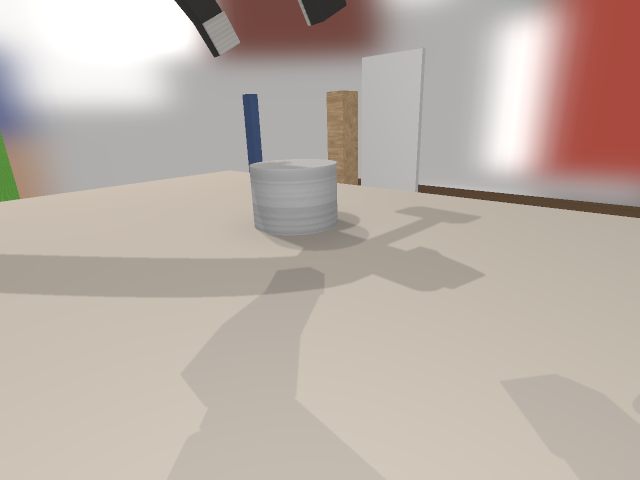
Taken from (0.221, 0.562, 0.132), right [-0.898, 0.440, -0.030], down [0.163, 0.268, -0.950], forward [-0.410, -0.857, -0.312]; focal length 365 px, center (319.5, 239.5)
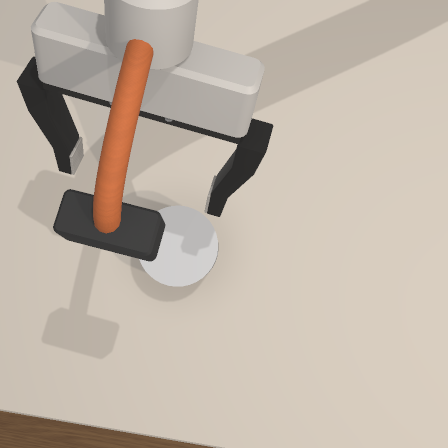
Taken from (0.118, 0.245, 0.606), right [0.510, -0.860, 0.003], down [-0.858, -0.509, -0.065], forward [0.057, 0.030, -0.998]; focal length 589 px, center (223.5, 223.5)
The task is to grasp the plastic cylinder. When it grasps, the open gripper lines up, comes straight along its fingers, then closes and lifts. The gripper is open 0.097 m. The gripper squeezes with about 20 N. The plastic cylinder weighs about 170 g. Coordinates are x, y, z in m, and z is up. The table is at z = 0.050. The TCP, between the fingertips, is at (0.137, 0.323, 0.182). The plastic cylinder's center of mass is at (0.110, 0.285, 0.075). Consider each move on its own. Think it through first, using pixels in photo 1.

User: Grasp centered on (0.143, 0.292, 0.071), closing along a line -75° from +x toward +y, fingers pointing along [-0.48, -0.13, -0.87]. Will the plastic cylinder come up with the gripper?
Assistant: Open fingertips: (229, 197) and (298, 216)
Their height above the table: 0.021 m
Way in: clear.
The fingers overlap it by 0.019 m from their tips.
They meet a corner or a slope.
That's too steep for friction to hold.
Answer: No

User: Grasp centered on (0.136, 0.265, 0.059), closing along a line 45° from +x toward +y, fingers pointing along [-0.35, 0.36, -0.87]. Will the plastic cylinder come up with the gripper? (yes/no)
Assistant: Open fingertips: (227, 227) and (282, 199)
Their height above the table: 0.009 m
Way in: clear.
The fingers overlap it by 0.021 m from their tips.
They only catch its edge, so the first finger pushes it aside.
Answer: no

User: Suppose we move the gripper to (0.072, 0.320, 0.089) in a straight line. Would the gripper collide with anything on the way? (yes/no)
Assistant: Path of the gripper's tip: (268, 36) to (356, 177)
Height above the table: 0.132 m to 0.039 m
After 0.095 m, a finger hits the plastic cylinder at (289, 161).
Answer: yes

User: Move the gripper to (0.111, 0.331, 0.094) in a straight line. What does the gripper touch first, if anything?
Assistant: Path of the gripper's tip: (268, 36) to (317, 177)
Height above the table: 0.132 m to 0.044 m
After 0.082 m, a finger hits the plastic cylinder at (257, 165).
Answer: The plastic cylinder

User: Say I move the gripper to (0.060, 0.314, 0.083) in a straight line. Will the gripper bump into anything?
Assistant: Path of the gripper's tip: (268, 36) to (366, 182)
Height above the table: 0.132 m to 0.033 m
After 0.099 m, a finger hits the plastic cylinder at (294, 160).
Answer: Yes.
